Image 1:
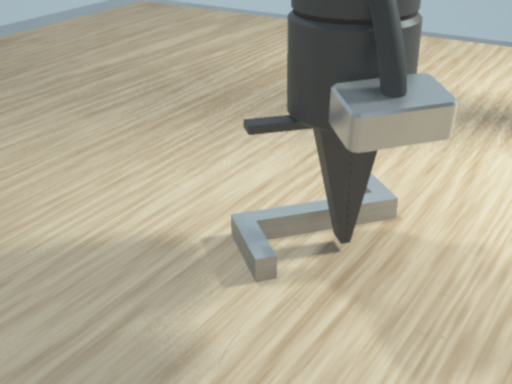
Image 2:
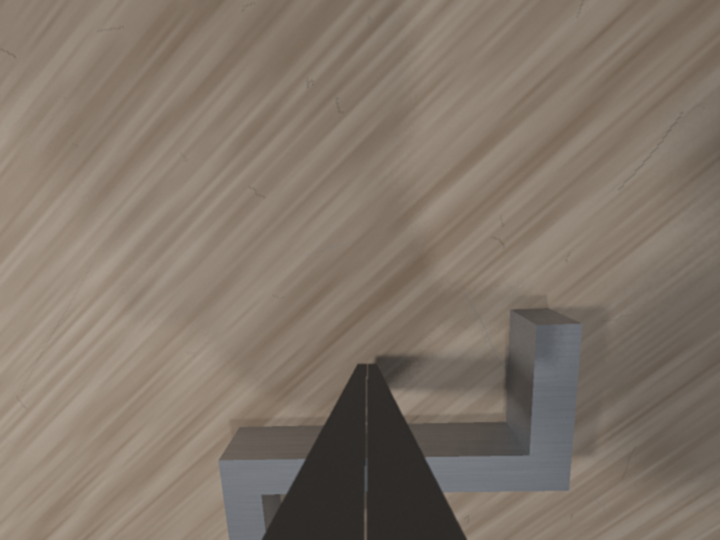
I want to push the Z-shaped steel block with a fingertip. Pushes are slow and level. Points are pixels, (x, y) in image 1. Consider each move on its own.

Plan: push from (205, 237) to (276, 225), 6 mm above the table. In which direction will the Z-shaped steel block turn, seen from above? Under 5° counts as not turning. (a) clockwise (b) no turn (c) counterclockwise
b

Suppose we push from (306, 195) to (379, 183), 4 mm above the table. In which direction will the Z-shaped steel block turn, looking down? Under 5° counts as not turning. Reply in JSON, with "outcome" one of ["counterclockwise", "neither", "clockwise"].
{"outcome": "clockwise"}

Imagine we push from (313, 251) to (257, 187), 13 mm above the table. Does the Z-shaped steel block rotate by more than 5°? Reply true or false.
true
